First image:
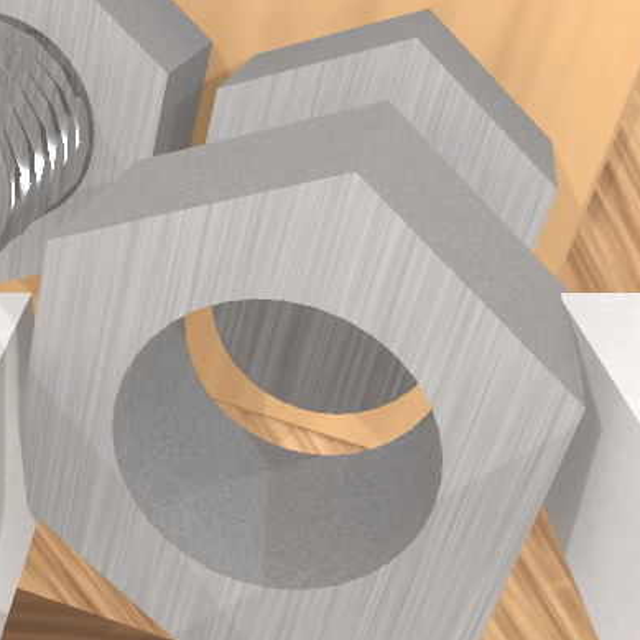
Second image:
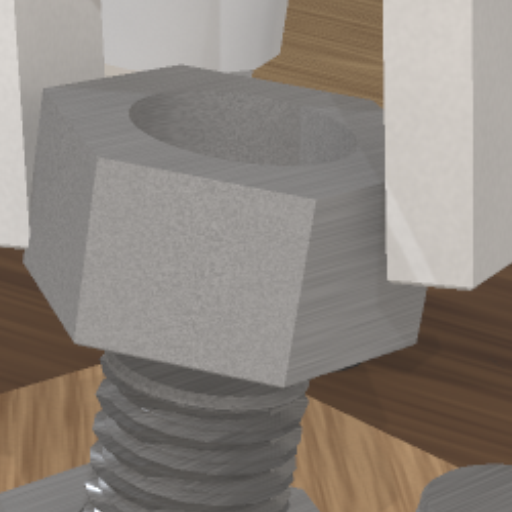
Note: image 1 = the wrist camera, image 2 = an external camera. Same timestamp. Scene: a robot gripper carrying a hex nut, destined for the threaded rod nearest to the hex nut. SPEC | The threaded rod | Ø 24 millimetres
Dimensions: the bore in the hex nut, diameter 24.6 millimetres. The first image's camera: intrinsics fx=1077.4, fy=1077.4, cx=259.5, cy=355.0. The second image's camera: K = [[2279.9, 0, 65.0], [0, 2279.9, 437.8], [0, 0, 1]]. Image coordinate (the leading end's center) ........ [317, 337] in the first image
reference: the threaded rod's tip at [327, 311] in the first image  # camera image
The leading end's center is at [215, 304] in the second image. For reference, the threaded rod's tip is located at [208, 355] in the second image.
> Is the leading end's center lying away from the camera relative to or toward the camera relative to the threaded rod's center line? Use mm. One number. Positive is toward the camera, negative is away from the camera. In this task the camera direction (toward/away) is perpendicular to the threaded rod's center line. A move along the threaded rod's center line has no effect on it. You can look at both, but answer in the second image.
0
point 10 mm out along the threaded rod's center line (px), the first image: [309, 356]
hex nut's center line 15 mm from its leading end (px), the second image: [235, 175]
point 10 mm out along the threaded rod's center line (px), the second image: [221, 271]
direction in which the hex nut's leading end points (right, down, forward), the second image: [-0.11, 0.90, 0.42]
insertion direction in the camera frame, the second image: [-0.11, 0.90, 0.42]
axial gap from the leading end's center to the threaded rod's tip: 6 mm
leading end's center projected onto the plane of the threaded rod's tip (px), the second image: [207, 355]
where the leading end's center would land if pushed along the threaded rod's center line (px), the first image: [327, 310]
